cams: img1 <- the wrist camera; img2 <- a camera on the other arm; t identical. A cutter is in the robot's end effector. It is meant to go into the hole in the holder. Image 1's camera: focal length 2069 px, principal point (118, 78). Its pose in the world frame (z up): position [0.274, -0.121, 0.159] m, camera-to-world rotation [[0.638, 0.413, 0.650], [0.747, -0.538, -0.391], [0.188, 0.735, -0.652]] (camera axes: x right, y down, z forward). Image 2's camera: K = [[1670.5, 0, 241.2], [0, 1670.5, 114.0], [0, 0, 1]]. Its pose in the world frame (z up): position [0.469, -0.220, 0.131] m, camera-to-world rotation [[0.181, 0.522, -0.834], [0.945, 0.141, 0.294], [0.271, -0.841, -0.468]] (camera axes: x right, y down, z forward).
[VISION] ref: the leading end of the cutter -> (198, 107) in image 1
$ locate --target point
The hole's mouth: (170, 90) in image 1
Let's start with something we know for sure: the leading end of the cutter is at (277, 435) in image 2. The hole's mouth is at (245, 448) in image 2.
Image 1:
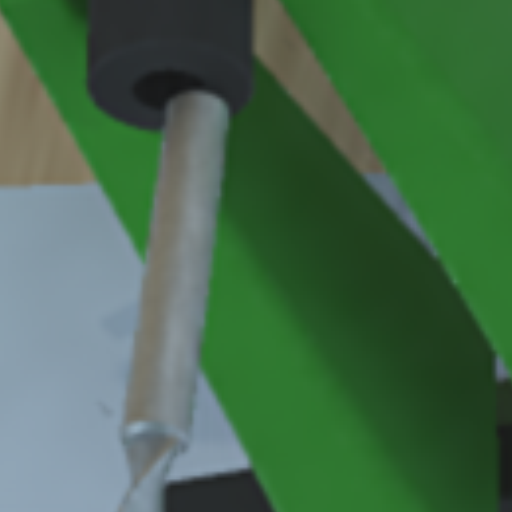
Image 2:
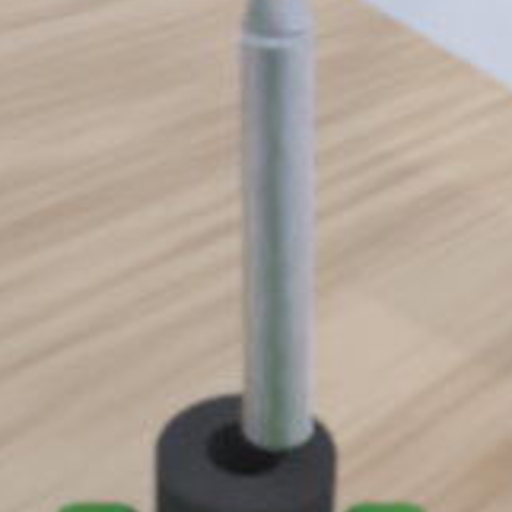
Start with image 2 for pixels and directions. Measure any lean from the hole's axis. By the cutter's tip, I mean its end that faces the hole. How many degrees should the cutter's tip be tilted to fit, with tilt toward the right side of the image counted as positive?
-2°
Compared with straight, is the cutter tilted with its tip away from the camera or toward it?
It's tilted with its tip toward the camera.
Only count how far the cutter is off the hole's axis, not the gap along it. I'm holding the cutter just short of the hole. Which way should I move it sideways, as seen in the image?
Left.
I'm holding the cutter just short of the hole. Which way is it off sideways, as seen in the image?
Right.
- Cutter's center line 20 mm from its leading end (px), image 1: (170, 322)
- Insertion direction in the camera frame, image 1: [0.03, -0.83, 0.55]
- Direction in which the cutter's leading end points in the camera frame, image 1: [0.13, -0.75, 0.65]
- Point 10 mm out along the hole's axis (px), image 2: (248, 336)
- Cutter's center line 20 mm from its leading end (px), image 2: (276, 174)
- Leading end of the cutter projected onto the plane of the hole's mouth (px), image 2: (277, 454)
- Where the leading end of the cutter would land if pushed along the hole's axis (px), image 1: (199, 87)
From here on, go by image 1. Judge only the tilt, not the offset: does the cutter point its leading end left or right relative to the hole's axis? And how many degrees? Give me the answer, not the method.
6 degrees right
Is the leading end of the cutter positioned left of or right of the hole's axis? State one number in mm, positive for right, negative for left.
2.3
